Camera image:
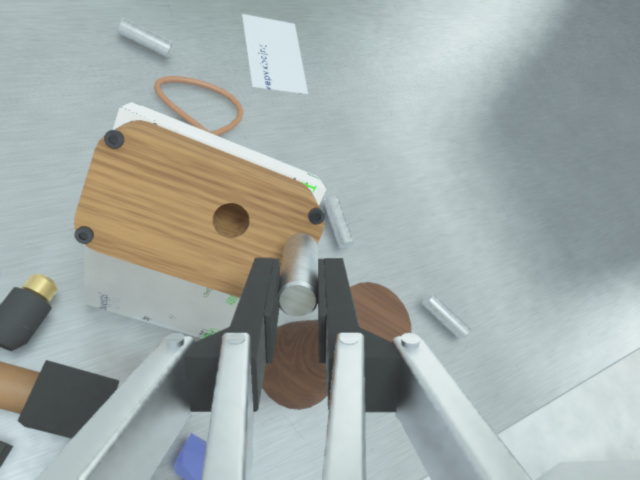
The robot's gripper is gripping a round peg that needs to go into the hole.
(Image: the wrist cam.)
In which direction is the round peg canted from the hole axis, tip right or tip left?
Right
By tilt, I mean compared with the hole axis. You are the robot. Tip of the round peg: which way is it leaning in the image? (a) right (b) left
a
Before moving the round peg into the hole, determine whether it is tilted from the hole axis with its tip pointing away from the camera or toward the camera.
Toward
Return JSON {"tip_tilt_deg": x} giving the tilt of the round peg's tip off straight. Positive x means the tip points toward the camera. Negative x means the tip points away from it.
{"tip_tilt_deg": 2}
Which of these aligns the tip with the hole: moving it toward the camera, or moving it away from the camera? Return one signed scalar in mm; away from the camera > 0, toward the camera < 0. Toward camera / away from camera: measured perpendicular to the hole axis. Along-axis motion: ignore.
-14
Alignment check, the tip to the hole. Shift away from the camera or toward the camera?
Toward
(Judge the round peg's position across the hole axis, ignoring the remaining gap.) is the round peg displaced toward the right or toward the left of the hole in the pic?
toward the right
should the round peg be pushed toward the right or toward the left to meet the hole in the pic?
toward the left
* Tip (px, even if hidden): (300, 247)
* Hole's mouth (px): (231, 220)
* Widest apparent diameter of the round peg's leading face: 29 px
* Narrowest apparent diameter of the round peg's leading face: 26 px
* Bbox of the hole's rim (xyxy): [212, 202, 249, 237]
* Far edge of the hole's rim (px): (234, 237)
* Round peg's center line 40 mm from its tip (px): (298, 295)
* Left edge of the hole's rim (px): (212, 223)
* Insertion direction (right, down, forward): [-0.13, -0.34, 0.93]
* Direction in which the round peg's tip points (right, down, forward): [0.00, -0.38, 0.93]
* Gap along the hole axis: 4 mm
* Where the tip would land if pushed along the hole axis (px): (299, 243)
